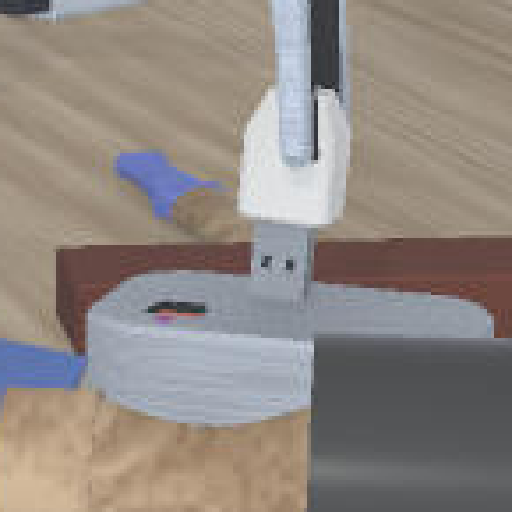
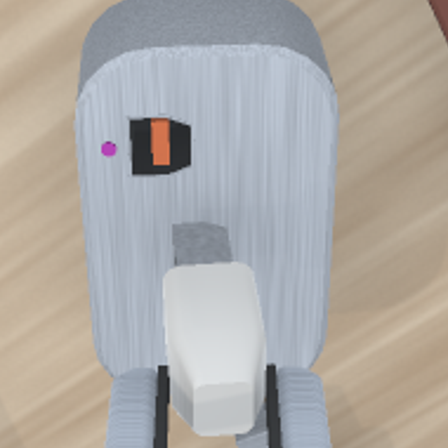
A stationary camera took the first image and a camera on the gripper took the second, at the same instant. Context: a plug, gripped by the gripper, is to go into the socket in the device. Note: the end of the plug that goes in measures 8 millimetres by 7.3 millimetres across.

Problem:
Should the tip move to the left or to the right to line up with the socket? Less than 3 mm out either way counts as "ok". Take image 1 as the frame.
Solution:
Left
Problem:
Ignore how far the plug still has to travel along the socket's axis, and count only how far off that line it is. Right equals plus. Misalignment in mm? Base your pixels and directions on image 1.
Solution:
15 mm
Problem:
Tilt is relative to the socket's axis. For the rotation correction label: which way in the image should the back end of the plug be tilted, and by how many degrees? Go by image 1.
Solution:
Left, 4°
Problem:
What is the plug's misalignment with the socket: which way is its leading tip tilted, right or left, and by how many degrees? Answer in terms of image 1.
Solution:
Left, 4 degrees
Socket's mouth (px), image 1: [178, 309]
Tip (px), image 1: [281, 296]
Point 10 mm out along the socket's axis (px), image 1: [179, 242]
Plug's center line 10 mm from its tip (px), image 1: [288, 229]
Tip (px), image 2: [199, 244]
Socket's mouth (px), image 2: [160, 146]
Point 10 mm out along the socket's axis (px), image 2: [161, 187]
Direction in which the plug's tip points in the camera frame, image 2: [-0.09, -0.61, 0.78]
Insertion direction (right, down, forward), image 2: [-0.04, -0.57, 0.82]
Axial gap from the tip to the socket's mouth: 2 mm
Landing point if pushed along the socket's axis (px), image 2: [199, 236]
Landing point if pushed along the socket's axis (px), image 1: [280, 310]
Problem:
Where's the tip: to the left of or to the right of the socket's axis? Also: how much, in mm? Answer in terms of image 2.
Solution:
5 mm right
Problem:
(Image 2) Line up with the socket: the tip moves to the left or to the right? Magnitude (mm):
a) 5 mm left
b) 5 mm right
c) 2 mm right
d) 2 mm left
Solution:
a
